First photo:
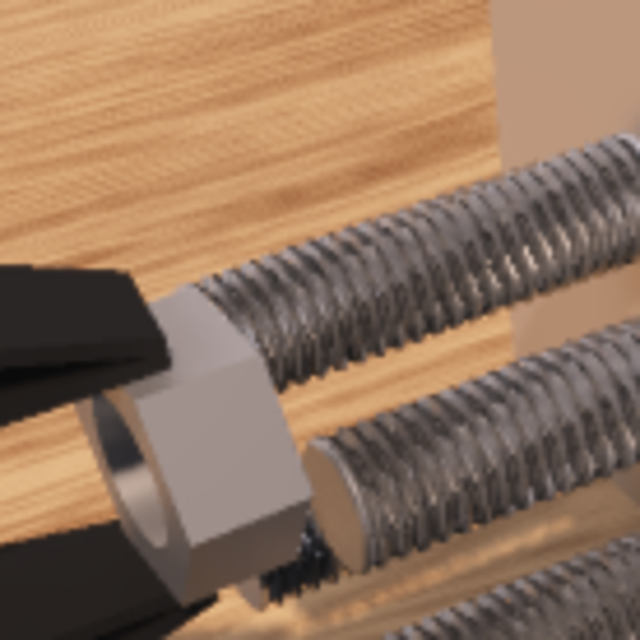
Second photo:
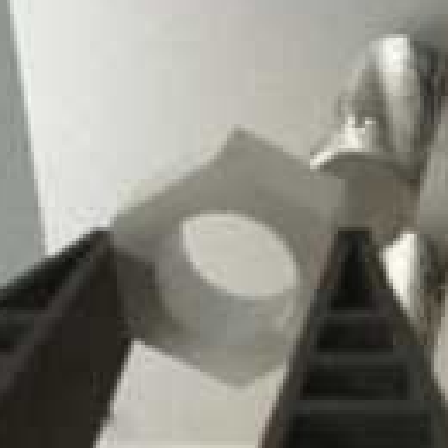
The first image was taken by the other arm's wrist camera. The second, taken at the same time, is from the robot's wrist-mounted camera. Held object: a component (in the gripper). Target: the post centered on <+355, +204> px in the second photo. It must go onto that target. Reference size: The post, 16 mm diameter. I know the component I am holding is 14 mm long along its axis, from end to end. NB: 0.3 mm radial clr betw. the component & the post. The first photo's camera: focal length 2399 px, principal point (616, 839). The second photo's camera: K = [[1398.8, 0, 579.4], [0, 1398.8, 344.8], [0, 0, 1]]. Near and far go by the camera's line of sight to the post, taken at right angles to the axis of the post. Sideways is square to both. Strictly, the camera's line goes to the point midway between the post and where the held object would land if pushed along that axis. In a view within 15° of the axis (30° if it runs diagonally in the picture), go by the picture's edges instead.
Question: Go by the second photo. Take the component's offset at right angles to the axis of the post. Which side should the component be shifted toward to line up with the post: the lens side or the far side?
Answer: the lens side
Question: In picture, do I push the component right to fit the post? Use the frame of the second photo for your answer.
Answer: Yes
